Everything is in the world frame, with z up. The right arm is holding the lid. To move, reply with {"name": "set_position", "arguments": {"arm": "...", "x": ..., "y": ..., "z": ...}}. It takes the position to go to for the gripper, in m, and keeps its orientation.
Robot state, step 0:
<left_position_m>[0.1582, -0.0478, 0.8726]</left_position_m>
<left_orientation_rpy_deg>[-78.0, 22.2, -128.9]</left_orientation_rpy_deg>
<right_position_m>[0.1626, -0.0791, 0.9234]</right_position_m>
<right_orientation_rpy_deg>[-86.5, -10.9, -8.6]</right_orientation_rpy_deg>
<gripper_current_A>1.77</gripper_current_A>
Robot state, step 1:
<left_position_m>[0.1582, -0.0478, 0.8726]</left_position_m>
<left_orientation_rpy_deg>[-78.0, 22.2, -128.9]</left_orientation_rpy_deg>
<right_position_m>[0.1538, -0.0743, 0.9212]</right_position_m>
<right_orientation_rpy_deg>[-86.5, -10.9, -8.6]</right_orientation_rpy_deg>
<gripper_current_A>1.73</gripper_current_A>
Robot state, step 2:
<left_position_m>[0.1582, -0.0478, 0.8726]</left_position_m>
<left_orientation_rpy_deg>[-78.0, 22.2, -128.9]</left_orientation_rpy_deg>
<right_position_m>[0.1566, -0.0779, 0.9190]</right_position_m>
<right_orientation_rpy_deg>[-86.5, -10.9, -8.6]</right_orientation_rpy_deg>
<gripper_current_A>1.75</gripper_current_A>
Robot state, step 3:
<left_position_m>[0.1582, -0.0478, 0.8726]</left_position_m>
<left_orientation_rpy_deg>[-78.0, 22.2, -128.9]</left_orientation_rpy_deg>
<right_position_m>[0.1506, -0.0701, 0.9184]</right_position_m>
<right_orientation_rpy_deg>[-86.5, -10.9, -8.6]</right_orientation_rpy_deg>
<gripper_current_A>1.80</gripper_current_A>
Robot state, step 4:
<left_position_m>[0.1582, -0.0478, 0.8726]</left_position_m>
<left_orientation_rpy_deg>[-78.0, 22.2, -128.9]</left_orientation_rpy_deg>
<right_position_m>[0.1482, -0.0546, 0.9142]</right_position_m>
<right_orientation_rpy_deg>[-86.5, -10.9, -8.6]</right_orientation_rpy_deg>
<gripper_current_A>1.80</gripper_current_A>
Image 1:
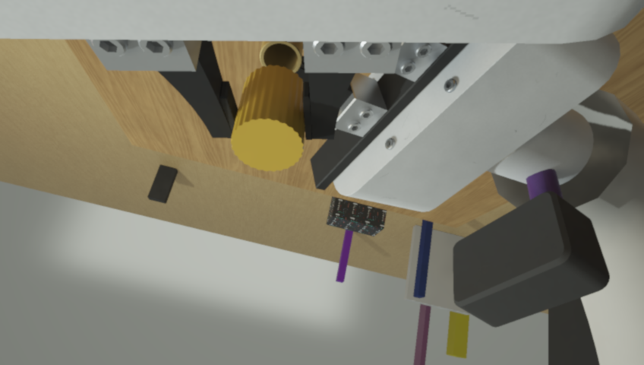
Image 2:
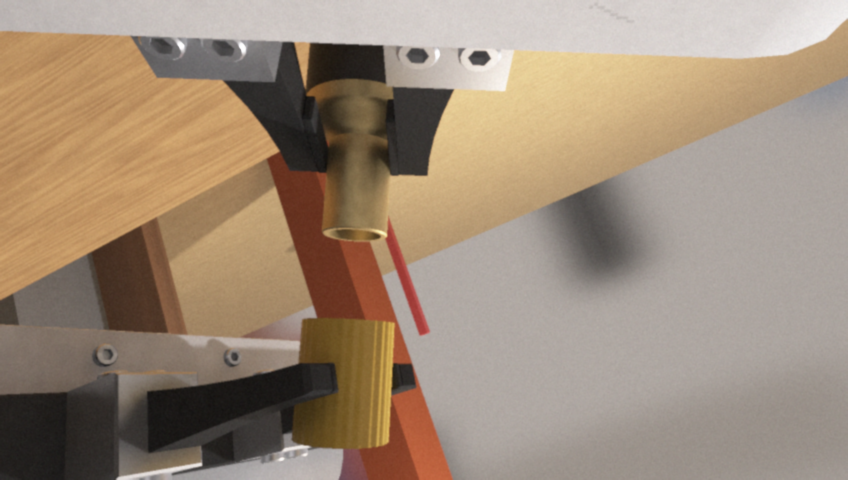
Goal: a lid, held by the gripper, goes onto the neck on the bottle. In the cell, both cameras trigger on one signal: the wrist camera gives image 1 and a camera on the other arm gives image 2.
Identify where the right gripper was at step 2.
[0.1566, -0.0779, 0.9190]
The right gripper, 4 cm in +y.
{"name": "set_position", "arguments": {"arm": "right", "x": 0.1482, "y": -0.0146, "z": 0.9142}}
